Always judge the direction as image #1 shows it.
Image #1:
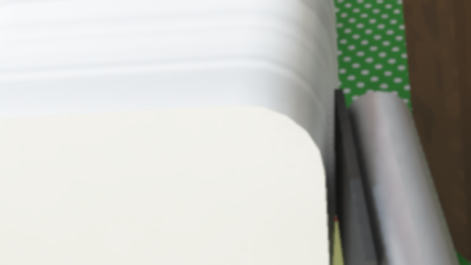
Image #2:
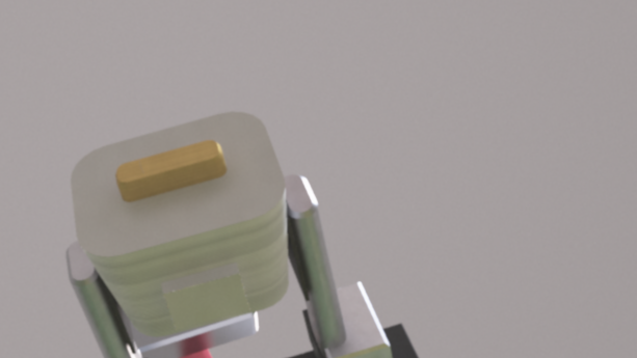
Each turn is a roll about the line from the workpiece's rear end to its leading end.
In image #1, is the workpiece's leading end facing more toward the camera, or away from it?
Away
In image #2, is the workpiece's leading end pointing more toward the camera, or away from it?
Toward
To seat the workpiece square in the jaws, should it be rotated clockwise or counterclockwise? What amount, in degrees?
Clockwise, 2.0°
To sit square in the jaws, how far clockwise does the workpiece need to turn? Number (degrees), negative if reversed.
2.0
